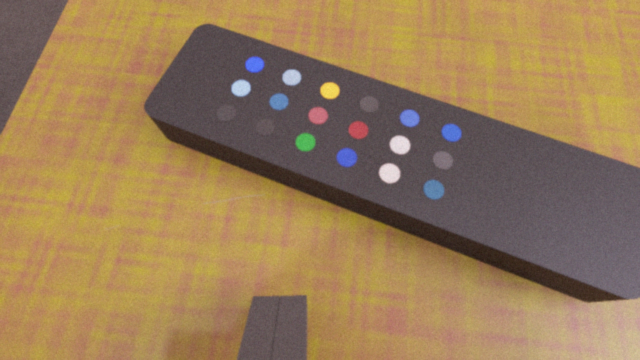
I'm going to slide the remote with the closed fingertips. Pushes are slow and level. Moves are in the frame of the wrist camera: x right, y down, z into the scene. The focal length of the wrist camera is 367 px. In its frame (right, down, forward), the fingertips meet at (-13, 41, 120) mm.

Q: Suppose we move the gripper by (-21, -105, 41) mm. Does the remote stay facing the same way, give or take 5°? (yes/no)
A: no

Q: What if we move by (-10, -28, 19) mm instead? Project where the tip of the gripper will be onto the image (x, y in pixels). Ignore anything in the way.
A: (260, 215)
